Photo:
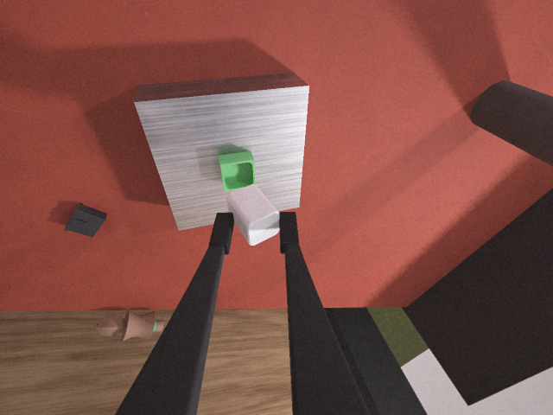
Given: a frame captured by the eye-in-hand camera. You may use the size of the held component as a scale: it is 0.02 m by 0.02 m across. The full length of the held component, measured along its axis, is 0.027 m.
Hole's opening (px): (239, 176)
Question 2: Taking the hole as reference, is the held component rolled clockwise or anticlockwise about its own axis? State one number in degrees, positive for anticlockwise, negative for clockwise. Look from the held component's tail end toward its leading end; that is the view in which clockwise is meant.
2.7
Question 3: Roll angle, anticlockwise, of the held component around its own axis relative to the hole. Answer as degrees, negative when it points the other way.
2.7
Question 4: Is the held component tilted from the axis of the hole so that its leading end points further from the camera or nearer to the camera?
Nearer
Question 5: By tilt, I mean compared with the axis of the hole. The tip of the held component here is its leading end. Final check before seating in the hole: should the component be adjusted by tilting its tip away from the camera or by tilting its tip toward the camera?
It should be adjusted by tilting its tip 6.4° away from the camera.
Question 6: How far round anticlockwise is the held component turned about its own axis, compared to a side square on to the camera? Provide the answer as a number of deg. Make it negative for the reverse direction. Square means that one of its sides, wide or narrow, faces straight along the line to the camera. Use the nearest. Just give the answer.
-20.3
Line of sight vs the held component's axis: 48.7 degrees
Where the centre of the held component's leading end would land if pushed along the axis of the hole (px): (233, 170)
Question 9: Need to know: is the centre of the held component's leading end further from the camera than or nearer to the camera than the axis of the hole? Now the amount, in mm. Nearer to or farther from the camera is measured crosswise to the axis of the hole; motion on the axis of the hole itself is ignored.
6 mm nearer
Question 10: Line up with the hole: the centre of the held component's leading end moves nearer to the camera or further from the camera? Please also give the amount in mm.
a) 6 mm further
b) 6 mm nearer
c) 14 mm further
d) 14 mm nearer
a
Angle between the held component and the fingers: 32.3 degrees
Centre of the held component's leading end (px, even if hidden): (242, 200)
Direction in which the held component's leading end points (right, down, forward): [-0.53, -0.61, 0.58]
